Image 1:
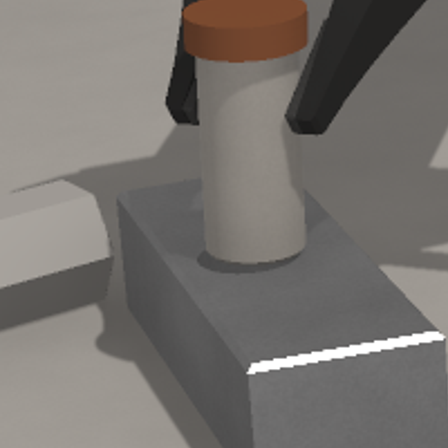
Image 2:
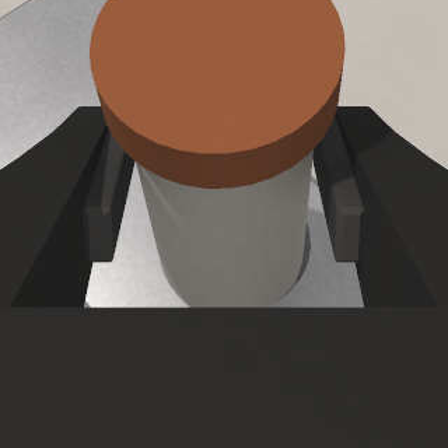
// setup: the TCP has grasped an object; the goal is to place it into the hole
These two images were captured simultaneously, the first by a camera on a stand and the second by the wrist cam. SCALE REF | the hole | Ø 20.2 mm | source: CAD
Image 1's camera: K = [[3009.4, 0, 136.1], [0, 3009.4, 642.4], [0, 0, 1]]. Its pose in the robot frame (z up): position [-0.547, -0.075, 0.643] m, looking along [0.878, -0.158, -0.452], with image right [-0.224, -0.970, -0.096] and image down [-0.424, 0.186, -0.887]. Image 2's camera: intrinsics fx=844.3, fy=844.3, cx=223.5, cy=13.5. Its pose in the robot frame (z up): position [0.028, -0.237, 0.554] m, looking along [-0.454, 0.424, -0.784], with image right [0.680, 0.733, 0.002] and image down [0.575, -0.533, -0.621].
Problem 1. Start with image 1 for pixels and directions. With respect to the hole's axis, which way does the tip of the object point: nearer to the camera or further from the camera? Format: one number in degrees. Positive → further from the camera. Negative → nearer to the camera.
1

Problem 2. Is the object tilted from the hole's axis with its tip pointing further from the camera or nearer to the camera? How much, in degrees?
1 degree further

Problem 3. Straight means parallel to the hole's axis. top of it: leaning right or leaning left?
right

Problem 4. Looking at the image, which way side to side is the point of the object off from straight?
Left

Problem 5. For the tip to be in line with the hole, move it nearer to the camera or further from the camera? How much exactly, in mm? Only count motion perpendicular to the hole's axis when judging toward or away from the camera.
1 mm nearer
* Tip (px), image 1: x=256, y=249
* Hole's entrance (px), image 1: x=248, y=255
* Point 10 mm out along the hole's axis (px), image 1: x=244, y=206
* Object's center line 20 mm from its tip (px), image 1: x=251, y=151
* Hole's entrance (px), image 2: x=237, y=239
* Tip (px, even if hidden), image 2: x=231, y=248
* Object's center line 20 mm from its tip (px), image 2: x=226, y=180
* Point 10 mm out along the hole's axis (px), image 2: x=238, y=207
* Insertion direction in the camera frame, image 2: [0.00, 0.62, 0.78]
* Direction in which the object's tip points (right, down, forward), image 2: [0.03, 0.62, 0.79]
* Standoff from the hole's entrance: 1 mm
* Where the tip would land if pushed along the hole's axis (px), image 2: x=231, y=250
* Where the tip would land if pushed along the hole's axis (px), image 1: x=256, y=253
